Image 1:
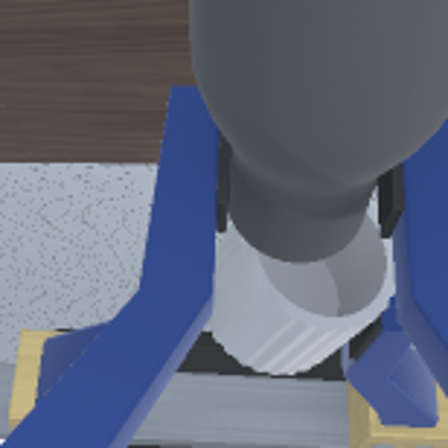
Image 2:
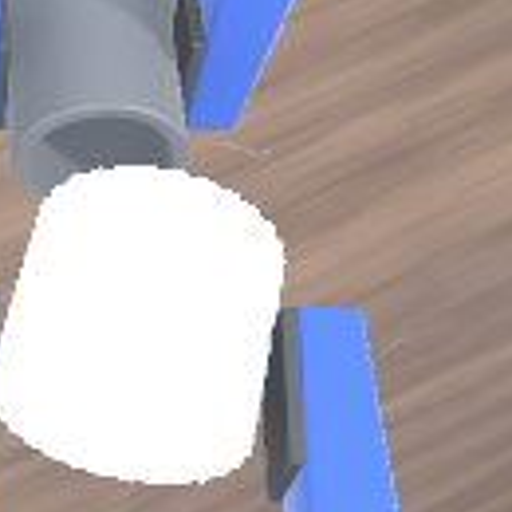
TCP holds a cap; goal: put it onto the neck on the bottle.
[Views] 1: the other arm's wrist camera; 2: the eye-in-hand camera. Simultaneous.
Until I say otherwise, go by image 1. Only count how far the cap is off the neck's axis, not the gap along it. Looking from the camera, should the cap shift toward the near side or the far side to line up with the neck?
Far side
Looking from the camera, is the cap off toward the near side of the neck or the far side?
Near side
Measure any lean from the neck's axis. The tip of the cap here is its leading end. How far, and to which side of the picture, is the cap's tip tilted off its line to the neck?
16° to the right
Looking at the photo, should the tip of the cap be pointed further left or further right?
It should be pointed further left.
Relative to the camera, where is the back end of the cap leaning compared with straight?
Toward the camera
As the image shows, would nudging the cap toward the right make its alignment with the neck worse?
Yes
